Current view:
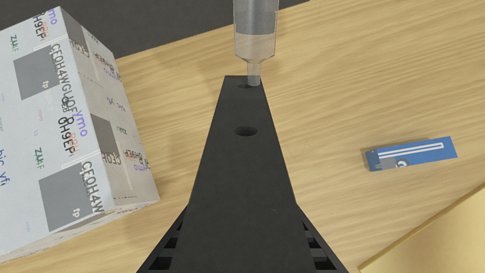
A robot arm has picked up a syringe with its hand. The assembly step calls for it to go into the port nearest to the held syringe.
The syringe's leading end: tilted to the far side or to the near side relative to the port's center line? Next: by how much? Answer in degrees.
5° to the far side
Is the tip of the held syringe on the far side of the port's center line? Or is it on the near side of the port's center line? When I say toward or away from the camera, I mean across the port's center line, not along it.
Near side
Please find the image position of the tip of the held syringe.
[253, 84]
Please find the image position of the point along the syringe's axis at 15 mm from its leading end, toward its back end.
[254, 45]
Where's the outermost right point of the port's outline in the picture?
[251, 86]
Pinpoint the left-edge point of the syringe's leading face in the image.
[248, 83]
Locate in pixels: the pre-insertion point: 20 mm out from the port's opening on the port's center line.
[244, 34]
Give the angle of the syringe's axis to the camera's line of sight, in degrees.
70
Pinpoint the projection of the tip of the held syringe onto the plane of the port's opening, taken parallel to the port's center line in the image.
[253, 88]
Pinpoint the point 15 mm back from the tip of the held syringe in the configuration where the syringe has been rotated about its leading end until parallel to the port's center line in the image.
[254, 44]
